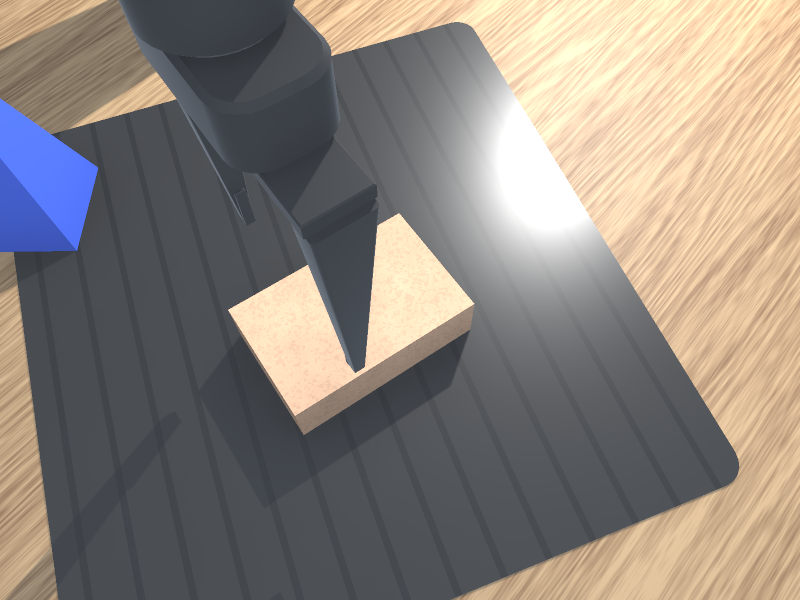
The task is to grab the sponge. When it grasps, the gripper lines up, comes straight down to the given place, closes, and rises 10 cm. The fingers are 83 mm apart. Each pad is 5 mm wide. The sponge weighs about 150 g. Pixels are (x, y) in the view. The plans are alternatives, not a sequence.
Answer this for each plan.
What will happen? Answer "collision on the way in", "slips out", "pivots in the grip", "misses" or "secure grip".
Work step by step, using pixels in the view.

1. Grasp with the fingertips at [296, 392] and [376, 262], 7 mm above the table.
Way in: a finger hits the sponge at [284, 377].
Answer: collision on the way in

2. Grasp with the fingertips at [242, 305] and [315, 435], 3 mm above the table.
Way in: clear.
The fingers overlap it by 25 mm from their tips.
Width at the pads: 65 mm
Once gripped, the pads press on it head-on.
Weight: about 150 g
Center of mass: [353, 319], 44 mm horizontally from the middle of where it's gripped
The pads can hold that.
Answer: secure grip

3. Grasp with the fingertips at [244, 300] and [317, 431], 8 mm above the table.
Way in: clear.
The fingers overlap it by 21 mm from their tips.
Width at the pads: 65 mm
Once gripped, the pads press on it head-on.
Weight: about 150 g
Center of mass: [353, 319], 42 mm horizontally from the middle of where it's gripped
The pads can hold that.
Answer: secure grip

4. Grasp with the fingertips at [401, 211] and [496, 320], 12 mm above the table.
Way in: clear.
Between the pads: nothing. They close 5 mm to the side of it.
Answer: misses

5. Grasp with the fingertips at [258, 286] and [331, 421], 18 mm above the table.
Way in: clear.
The fingers overlap it by 10 mm from their tips.
Width at the pads: 65 mm
Once gripped, the pads press on it head-on.
Weight: about 150 g
Center of mass: [353, 319], 34 mm horizontally from the middle of where it's gripped
The pads can hold that.
Answer: secure grip
